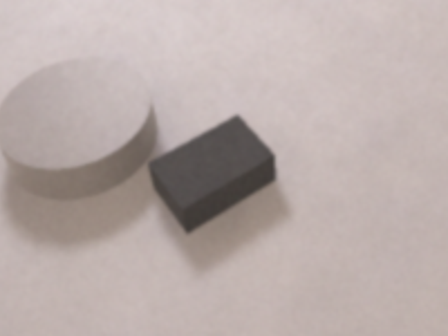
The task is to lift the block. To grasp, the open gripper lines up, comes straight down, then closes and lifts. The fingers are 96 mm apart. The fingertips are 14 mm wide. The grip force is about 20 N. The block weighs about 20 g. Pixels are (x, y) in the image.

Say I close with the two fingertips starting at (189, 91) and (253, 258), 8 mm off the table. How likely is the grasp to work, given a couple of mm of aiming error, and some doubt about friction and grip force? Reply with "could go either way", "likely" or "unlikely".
likely
